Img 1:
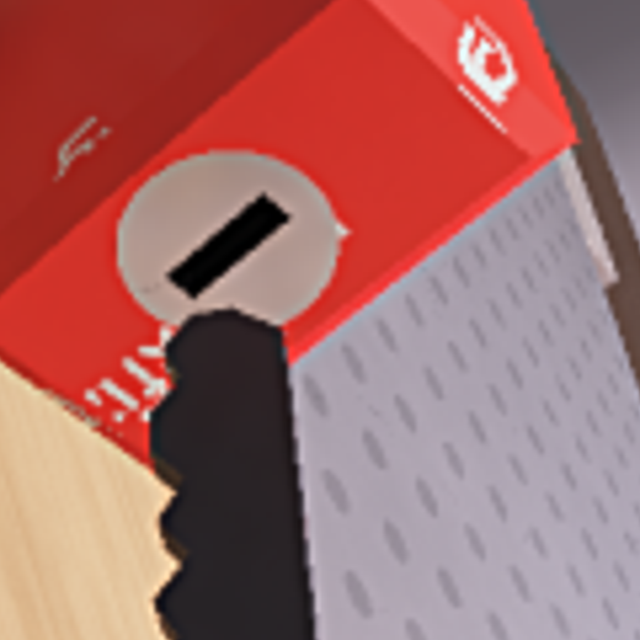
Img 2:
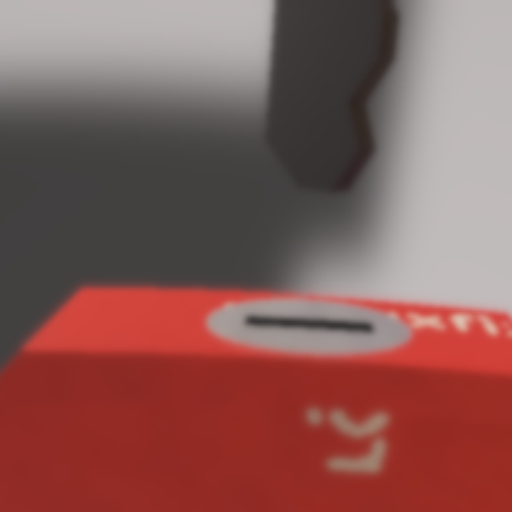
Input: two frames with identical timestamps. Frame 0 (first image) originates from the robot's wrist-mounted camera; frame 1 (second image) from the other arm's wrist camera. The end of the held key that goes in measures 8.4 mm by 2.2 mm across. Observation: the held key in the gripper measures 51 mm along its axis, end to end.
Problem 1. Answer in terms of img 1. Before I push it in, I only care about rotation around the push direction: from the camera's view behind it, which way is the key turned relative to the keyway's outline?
Clockwise

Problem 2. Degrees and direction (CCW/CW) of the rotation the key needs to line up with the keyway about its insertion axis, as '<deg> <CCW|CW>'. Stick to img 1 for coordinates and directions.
35 CCW
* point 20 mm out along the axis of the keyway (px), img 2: [330, 38]
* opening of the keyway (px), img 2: [309, 324]
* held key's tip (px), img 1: [214, 325]
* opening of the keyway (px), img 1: [227, 246]
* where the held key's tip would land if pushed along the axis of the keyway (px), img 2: [313, 329]

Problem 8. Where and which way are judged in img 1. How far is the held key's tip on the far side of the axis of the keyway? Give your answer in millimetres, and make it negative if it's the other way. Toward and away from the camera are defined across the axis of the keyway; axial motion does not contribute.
-0.8

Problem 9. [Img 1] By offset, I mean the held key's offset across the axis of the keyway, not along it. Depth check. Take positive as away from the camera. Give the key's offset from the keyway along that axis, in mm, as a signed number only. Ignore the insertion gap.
-0.8
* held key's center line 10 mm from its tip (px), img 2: [335, 41]
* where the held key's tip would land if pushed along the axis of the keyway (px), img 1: [209, 237]
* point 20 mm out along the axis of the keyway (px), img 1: [240, 441]
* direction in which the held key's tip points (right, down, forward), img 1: [-0.10, -0.69, 0.72]
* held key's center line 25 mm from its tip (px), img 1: [230, 617]

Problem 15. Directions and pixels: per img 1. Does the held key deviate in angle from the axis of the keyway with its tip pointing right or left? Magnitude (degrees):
0°
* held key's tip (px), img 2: [323, 189]
